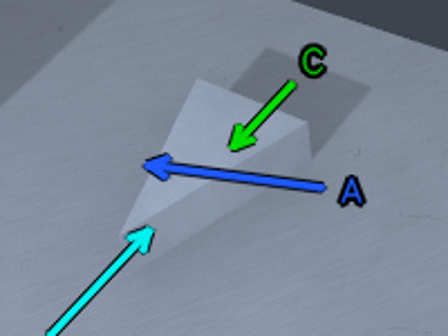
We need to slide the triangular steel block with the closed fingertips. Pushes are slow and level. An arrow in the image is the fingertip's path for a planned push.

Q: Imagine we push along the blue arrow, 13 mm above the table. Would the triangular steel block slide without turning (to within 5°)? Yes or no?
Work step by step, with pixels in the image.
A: The push goes from [321, 187] to [148, 165].
In the image, it goes mostly left.
The center of mass is at [215, 160].
The push's line passes below the center of mass.
Pushing left, below the center of mass, turns it clockwise.
Answer: No
